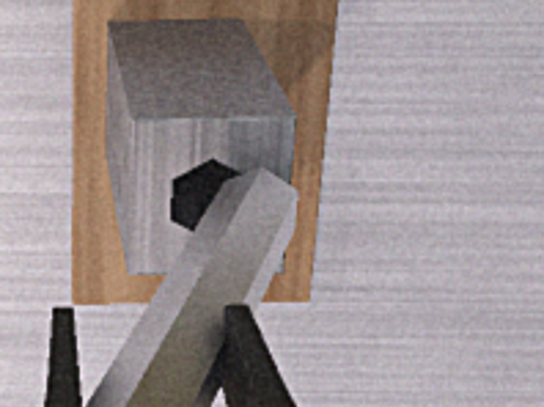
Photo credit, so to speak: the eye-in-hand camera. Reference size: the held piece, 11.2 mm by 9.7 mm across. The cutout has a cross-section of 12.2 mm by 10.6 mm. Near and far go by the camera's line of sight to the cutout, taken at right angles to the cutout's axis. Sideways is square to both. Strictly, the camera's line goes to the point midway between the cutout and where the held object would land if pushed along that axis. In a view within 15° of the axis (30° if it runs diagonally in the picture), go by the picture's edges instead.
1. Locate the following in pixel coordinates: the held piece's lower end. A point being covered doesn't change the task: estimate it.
[259, 205]

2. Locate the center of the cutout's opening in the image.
[210, 199]

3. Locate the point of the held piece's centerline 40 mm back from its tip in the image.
[181, 349]

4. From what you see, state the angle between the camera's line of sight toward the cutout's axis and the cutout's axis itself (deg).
25 deg

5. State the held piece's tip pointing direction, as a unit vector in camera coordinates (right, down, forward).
[0.41, -0.43, 0.81]

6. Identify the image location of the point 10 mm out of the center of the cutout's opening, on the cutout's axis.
[220, 231]

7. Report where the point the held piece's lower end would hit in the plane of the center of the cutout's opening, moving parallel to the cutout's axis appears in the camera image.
[256, 196]

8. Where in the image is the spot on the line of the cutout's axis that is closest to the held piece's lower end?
[212, 208]

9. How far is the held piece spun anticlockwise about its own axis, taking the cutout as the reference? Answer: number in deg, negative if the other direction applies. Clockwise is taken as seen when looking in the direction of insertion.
0

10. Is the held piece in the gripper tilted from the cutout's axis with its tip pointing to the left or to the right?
Right

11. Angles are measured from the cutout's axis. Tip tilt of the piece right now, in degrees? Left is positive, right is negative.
-20°
